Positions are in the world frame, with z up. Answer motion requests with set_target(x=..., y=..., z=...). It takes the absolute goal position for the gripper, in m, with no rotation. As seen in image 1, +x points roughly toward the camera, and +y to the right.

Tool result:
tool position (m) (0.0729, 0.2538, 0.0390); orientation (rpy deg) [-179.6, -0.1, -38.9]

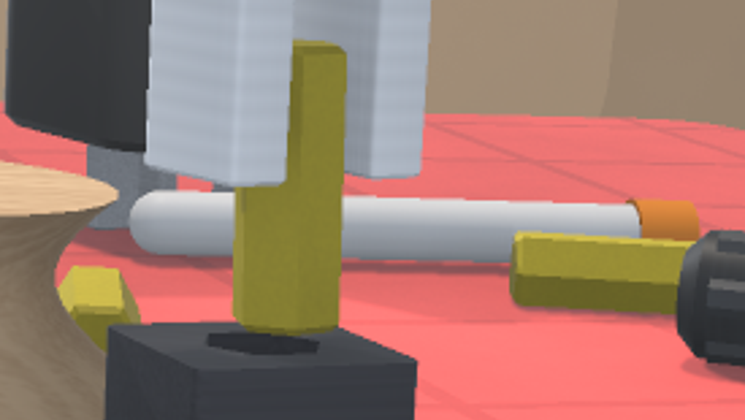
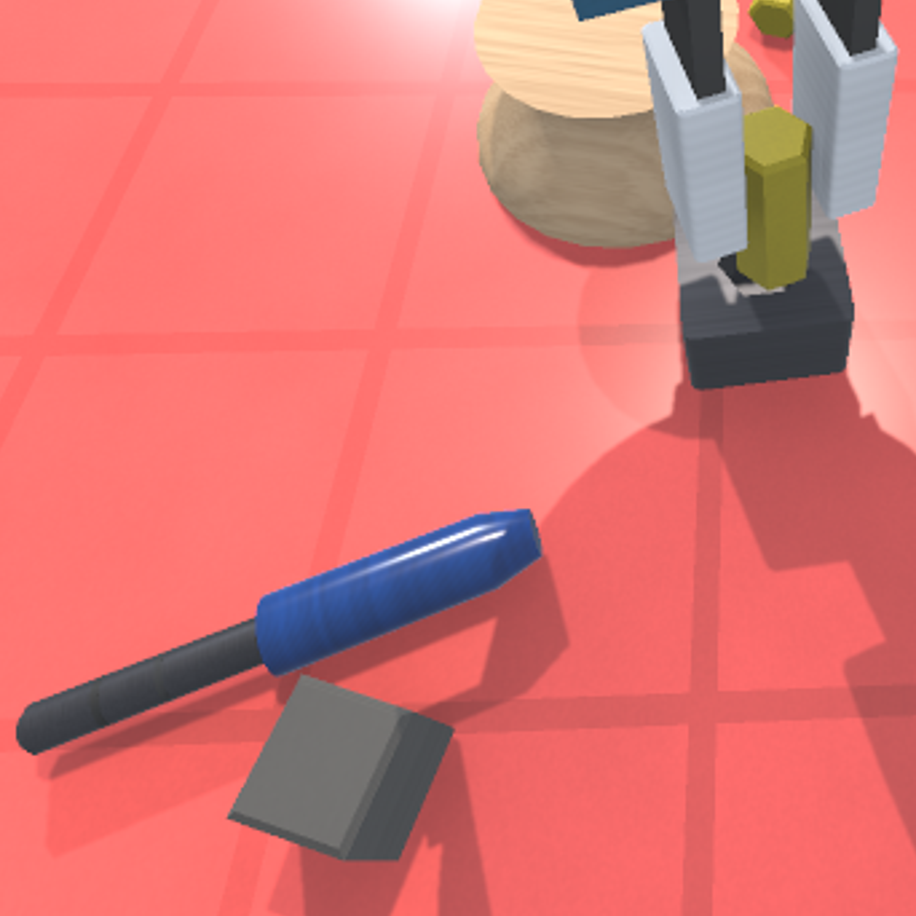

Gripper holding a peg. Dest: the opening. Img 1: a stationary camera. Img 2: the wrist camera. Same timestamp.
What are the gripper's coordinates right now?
(0.0729, 0.2538, 0.0390)

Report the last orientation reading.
[-179.6, -0.1, -38.9]

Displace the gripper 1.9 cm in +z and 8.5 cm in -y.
set_target(x=0.0729, y=0.1688, z=0.0580)
